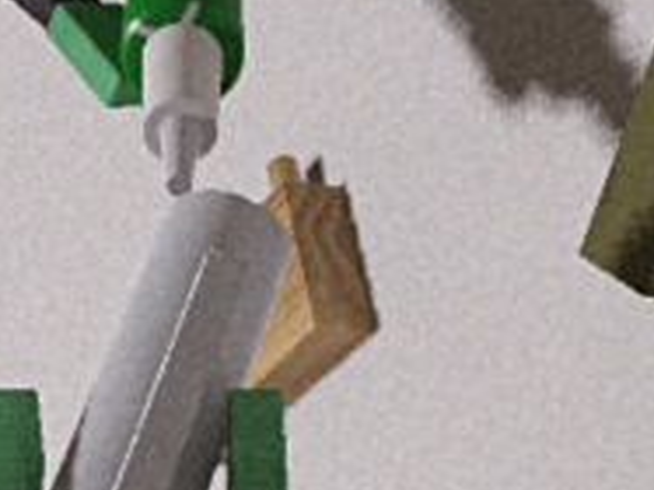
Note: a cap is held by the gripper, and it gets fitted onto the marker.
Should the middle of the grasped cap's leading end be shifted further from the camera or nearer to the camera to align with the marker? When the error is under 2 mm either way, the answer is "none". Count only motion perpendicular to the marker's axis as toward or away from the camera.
none
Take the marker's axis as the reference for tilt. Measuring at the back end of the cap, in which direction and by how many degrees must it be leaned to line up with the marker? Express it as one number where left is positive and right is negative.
-16.3°
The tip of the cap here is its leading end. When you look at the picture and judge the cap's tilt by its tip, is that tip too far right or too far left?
The tip is too far right.
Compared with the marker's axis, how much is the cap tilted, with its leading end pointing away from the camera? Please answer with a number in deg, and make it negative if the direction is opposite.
-11.9
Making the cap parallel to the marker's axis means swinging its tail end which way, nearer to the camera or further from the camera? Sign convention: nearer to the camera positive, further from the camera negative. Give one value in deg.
11.9
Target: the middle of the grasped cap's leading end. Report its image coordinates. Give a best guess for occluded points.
[228, 235]
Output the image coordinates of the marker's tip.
[178, 186]
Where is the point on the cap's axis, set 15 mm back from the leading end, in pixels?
[184, 349]
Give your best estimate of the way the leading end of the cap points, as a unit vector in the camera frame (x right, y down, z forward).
[0.28, -0.80, 0.53]
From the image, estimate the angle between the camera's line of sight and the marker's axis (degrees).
34.8
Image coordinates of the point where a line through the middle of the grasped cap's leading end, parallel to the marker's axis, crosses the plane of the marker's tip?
[227, 187]
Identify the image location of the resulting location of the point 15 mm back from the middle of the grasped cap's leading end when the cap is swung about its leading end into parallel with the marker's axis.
[229, 332]
